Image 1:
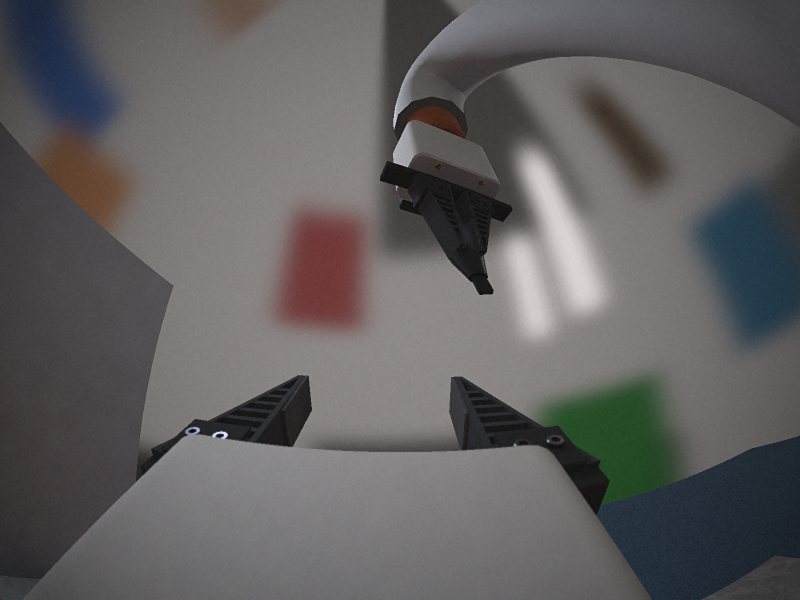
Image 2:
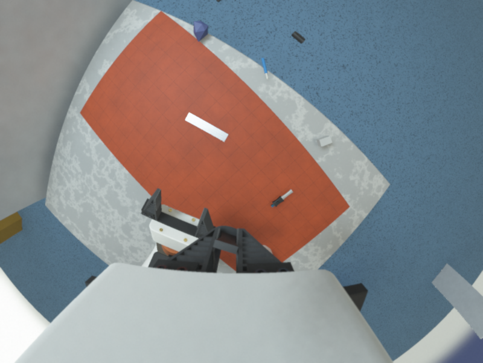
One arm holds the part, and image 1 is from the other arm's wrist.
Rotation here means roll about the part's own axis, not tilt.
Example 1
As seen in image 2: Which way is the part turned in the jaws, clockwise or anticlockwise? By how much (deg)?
clockwise, 18 degrees

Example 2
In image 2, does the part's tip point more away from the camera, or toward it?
away

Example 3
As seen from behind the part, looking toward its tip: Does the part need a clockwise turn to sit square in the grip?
no
